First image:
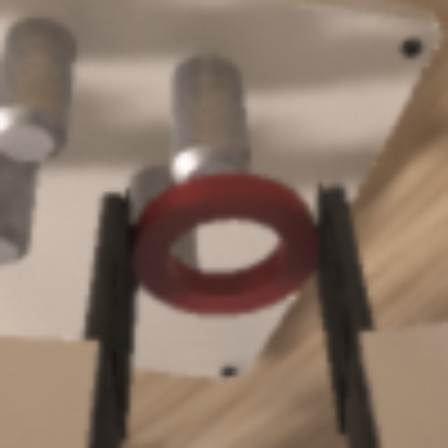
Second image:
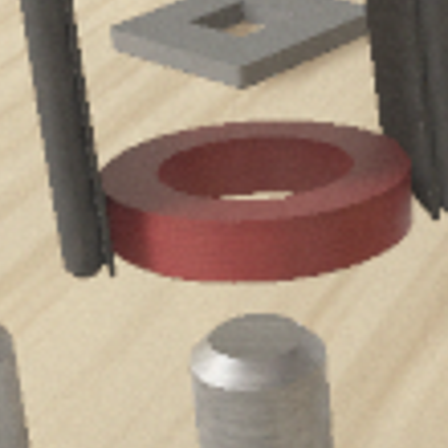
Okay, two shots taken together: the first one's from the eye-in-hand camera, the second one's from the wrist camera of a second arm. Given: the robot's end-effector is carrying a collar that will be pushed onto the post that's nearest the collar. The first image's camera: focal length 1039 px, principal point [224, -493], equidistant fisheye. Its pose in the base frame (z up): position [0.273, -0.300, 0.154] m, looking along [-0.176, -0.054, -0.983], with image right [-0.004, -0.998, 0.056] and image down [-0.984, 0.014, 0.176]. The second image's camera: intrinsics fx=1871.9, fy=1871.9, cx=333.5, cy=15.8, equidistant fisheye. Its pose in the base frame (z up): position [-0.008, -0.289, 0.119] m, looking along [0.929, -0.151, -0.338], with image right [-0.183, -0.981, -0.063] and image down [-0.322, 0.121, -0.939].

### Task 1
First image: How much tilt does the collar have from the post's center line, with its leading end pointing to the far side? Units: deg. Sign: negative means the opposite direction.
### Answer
5.4
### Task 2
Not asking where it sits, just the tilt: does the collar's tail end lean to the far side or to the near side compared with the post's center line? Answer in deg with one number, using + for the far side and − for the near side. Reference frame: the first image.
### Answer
-5.4
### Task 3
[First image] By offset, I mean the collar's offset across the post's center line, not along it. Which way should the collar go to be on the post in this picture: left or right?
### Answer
left
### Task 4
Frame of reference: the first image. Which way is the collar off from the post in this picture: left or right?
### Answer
right
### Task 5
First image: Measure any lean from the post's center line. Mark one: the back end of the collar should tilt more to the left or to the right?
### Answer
left
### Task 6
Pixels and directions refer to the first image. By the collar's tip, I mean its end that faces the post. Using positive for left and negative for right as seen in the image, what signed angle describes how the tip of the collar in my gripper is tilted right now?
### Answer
2.3°
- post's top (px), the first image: [212, 179]
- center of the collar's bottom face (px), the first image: [223, 235]
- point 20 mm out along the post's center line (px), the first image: [219, 272]
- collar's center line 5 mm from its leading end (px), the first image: [226, 256]
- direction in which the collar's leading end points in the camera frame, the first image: [-0.09, -0.08, 0.99]
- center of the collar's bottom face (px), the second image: [258, 226]
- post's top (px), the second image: [255, 336]
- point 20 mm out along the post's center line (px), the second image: [237, 138]
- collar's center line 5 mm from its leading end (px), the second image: [255, 173]
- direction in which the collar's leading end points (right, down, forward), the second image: [0.04, 0.97, 0.24]
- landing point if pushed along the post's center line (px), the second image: [268, 338]
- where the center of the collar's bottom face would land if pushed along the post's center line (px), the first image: [219, 182]
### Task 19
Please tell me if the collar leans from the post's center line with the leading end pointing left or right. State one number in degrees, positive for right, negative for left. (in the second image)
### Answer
-1.5
